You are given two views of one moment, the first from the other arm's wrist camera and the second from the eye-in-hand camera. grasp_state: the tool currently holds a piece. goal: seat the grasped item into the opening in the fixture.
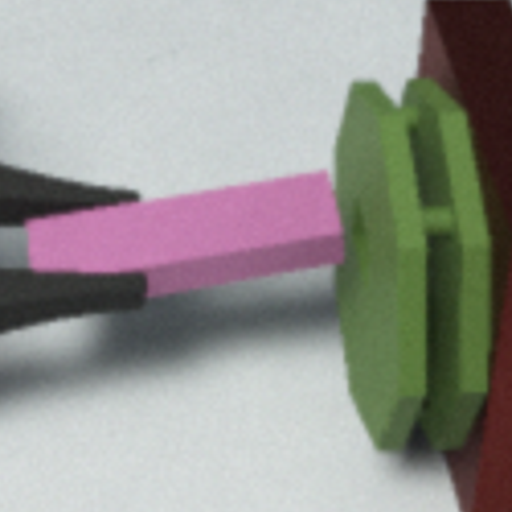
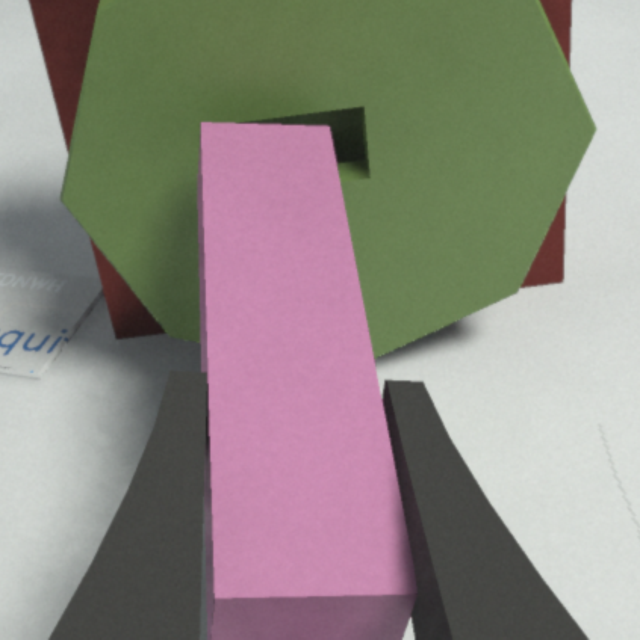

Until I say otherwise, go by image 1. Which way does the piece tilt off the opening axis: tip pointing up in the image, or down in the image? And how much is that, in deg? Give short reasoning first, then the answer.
Tip at [336, 215]
50 mm back along its center line: [64, 262]
If it were straight, that would be at [60, 226]
The difference has a component of 36.7 px down in the image
At about 5.7 px/mm, that's 36.7 / 5.7 = 6.4 mm
Its back end leans asin(6.4 / 50) = 7° that way, so its tip points up in the image
Answer: 7° up
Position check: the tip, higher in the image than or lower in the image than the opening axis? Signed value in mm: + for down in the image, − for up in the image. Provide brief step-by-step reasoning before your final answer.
Tip at [336, 215], opening at [361, 242]
Gap along the axis ≈ 3.9 mm
Pushed straight in, it lands at [357, 214]
Its miss has a component of 27.5 px up in the image
Scale that way ≈ 5.67 px/mm
Offset = 27.5 / 5.67 = 4.9 mm
Answer: -4.9
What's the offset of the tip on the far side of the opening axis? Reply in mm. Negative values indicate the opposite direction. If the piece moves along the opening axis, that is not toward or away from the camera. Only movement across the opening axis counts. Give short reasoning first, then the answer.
Image 1: tip at [336, 215], opening at [361, 242]
Image 2: tip at [262, 155], opening at [303, 151]
Let g be the gap along the axis, d the offset away from image 1's camera, and s the offset downward in image 1
s ≈ -4.9 mm
In image 1 it looks 4.2 mm out along the axis: 0.98 g + 0.18 d = 4.2
In image 2 it looks -4.7 mm across the axis (right is positive): -0.78 d + 0.63 s = -4.7
Solving: g = 3.9 mm, d = 2.1 mm
Answer: +2.1
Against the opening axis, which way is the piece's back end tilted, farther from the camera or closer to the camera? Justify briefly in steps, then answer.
If it were straight, the piece would be seen about 80° from end-on
It's seen about 86° from end-on
Its back end leans 86 - 80 = 6° farther from the camera, so its tip points closer to the camera
Answer: Farther
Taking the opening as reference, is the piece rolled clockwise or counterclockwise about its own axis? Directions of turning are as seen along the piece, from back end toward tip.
Clockwise
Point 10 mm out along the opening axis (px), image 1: [306, 244]
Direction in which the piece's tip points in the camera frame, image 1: [0.99, -0.17, 0.02]
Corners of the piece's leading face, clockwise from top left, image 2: [200, 122], [329, 126], [319, 186], [197, 183]
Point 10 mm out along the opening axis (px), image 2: [309, 194]
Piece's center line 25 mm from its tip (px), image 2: [278, 316]
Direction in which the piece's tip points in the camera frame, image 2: [-0.07, -0.64, 0.76]
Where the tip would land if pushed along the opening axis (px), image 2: [260, 139]
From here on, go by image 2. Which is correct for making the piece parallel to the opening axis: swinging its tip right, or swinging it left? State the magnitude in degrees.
0°
